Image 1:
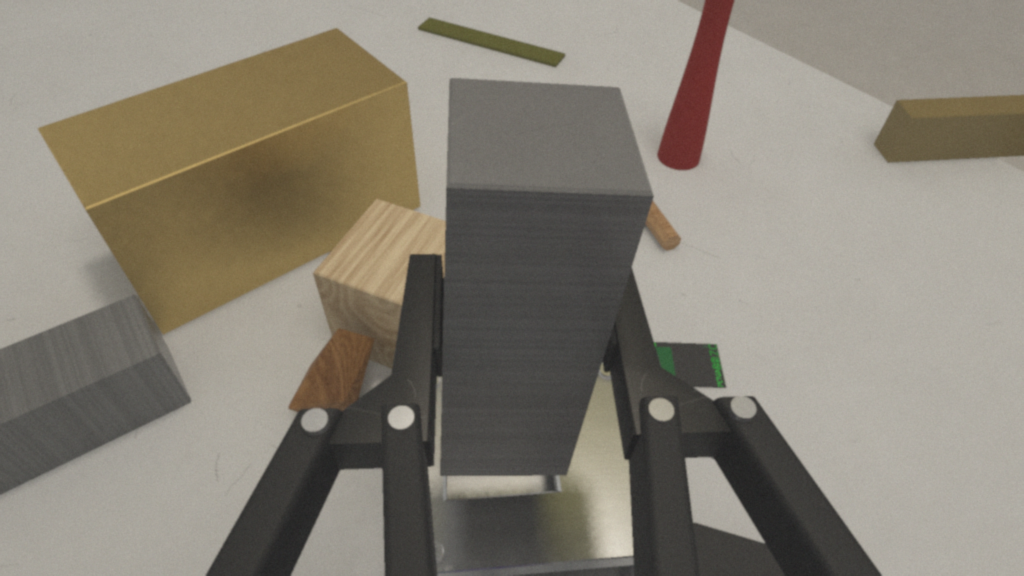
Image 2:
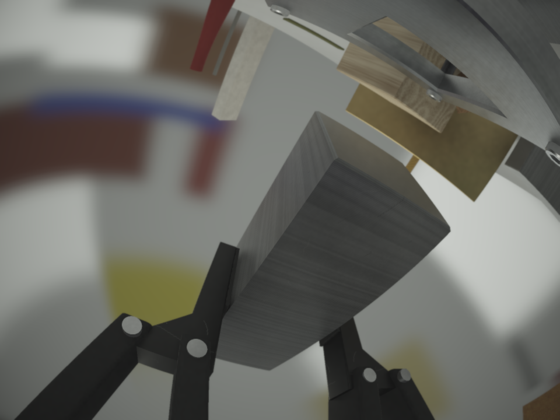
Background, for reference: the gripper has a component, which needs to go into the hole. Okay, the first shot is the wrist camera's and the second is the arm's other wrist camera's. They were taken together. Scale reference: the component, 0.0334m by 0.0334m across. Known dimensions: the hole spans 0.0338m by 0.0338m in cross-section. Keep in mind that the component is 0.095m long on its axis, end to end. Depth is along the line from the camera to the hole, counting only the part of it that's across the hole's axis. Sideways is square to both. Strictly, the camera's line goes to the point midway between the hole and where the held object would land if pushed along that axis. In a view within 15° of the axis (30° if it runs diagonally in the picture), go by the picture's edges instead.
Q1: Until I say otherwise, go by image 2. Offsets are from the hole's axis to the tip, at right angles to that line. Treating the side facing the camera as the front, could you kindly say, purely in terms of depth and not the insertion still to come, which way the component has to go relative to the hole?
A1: Toward the back
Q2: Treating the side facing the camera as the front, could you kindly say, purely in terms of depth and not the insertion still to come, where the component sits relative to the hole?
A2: In front of it
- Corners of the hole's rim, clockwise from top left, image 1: (444, 400), (544, 393), (558, 489), (446, 497)
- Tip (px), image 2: (381, 160)
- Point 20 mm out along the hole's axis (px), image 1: (498, 410)
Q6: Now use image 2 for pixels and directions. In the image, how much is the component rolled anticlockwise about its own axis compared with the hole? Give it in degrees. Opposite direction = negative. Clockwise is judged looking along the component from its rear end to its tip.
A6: -2
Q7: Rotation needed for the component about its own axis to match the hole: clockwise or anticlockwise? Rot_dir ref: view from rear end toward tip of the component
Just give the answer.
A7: Anticlockwise
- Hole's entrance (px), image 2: (420, 64)
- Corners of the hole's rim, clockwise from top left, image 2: (350, 35), (388, 19), (503, 115), (436, 90)
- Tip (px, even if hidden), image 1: (501, 421)
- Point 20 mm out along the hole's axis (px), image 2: (385, 128)
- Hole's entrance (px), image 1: (498, 442)
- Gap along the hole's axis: 26.8 mm
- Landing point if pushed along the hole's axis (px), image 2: (435, 66)
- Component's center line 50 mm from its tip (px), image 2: (284, 280)
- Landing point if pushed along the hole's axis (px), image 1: (500, 465)
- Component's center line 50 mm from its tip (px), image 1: (518, 302)
